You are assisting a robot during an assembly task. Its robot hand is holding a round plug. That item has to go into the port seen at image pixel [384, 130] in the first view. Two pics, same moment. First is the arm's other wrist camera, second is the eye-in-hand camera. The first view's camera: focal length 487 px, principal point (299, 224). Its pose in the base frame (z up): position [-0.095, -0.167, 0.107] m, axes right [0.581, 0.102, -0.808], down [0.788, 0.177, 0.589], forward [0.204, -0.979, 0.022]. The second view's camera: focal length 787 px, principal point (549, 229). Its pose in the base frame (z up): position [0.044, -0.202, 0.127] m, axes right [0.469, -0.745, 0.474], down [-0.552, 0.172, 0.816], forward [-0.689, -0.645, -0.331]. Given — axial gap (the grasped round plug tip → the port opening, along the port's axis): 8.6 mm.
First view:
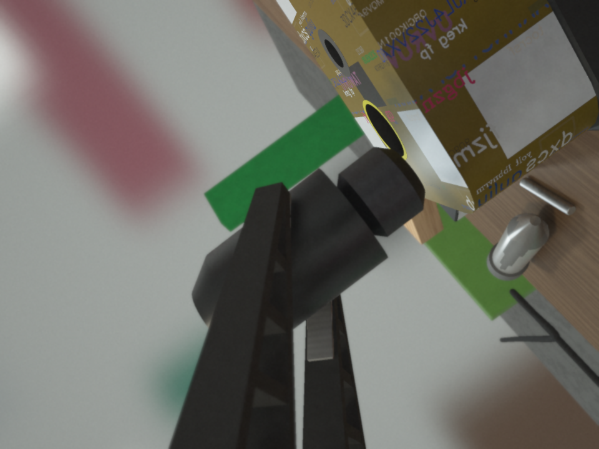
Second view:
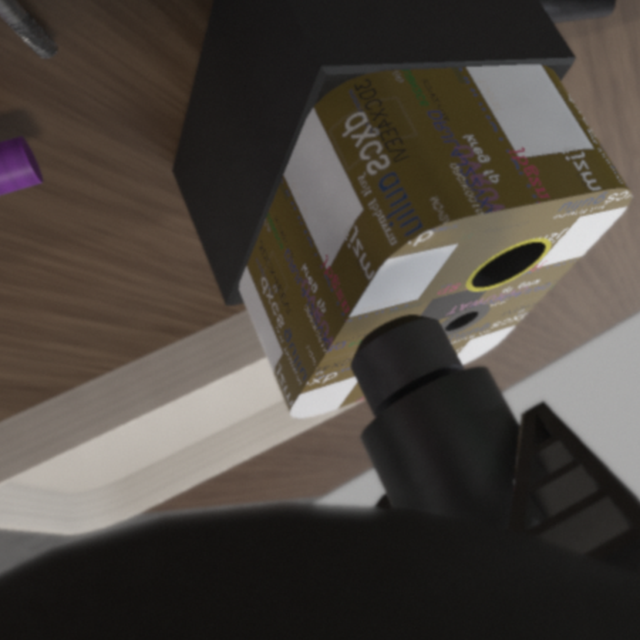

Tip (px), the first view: (407, 171)
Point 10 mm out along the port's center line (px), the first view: (354, 152)
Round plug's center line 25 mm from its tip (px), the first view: (310, 245)
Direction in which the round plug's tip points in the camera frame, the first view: [0.79, -0.61, -0.04]
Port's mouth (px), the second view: (509, 265)
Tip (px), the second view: (389, 333)
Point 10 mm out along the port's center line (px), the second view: (531, 306)
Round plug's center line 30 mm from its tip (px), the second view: (472, 493)
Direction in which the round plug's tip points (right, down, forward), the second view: [-0.50, -0.80, 0.34]
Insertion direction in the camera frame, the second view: [-0.47, -0.82, 0.33]
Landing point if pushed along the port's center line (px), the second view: (369, 290)
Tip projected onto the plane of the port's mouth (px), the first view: (441, 146)
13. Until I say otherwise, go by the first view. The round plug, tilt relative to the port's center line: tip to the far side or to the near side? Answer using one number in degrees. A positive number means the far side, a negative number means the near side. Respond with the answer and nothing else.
-1
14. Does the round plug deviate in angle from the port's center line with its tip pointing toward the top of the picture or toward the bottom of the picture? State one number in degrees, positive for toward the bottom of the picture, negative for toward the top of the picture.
-1
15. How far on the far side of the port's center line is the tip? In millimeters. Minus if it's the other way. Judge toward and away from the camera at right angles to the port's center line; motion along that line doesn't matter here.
-32.2
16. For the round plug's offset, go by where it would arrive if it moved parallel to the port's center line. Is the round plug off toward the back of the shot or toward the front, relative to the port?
Toward the front
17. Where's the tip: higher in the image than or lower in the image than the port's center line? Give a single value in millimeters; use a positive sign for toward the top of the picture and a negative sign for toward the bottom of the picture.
-10.9
